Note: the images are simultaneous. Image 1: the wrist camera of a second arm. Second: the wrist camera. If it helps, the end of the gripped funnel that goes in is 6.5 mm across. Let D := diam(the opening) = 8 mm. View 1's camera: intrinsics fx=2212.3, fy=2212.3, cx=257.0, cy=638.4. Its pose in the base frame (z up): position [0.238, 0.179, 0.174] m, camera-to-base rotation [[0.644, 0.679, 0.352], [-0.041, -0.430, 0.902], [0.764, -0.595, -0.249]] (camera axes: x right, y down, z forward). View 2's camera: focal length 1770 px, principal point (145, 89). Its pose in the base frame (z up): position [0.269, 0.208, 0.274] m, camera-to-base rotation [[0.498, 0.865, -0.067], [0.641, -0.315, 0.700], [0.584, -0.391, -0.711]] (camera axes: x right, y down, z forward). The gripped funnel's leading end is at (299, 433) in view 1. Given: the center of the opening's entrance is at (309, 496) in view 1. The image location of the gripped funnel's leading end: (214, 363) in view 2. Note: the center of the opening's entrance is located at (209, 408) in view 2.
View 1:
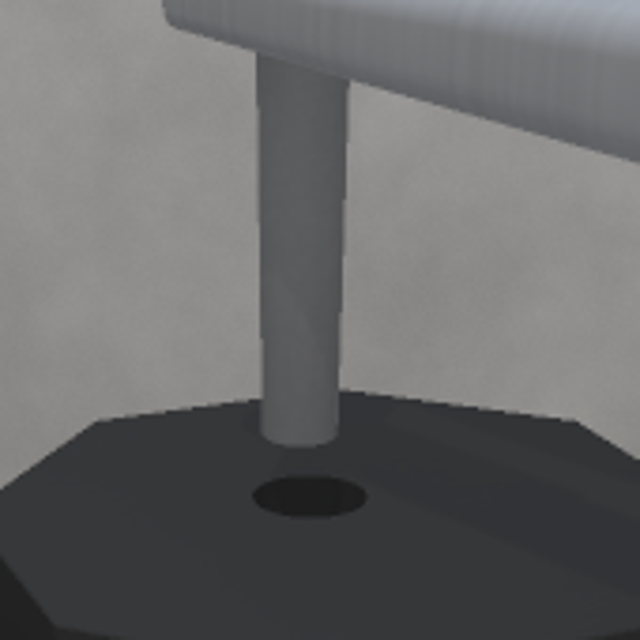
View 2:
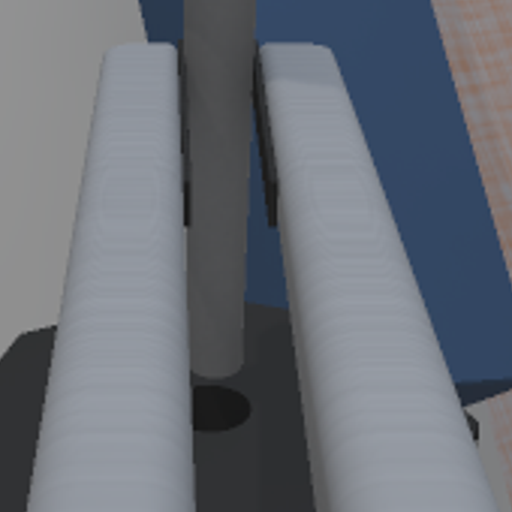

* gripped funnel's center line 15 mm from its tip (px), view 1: (301, 218)
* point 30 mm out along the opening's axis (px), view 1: (314, 54)
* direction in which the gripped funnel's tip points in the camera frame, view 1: [0.00, 0.90, 0.43]
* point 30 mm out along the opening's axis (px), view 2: (213, 125)
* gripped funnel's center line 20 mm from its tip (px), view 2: (217, 177)
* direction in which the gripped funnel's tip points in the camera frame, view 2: [0.00, 0.91, 0.41]
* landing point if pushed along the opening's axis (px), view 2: (214, 398)
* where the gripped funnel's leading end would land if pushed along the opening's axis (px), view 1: (299, 488)

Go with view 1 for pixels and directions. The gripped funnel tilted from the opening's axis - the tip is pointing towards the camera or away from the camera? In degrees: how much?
0°

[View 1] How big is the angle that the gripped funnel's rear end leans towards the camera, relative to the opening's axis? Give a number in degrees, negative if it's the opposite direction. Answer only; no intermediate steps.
0

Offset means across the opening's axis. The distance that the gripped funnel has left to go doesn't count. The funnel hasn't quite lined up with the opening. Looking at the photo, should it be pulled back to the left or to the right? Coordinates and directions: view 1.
It should be pulled back to the right.

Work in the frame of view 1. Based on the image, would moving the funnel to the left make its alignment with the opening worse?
Yes

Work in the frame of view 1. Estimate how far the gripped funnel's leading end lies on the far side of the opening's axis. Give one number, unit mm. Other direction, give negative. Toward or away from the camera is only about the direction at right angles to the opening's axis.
+1.5

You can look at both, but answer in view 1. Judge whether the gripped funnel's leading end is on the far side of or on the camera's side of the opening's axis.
far side
